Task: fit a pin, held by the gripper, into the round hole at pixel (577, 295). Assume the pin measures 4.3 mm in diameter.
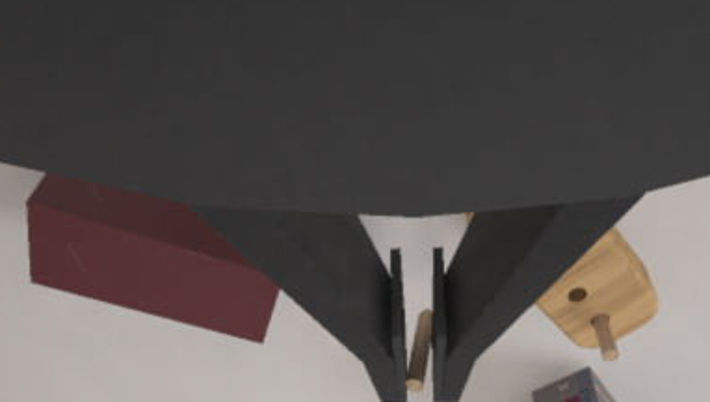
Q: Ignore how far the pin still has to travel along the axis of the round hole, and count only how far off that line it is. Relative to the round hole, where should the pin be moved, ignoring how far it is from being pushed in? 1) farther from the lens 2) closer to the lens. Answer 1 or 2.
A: 1
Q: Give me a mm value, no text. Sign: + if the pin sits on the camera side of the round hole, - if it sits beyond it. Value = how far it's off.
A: 10.2
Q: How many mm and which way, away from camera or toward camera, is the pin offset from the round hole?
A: 10.2 mm toward the camera.
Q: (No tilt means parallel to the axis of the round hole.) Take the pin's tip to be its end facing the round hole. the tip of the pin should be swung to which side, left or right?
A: left
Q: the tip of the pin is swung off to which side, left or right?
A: right
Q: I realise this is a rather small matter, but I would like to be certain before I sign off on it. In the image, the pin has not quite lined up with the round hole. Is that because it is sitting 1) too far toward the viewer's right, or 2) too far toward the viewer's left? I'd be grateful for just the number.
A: 2
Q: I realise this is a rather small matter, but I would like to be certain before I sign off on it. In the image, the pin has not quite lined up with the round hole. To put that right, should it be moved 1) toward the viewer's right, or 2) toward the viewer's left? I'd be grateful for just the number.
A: 1
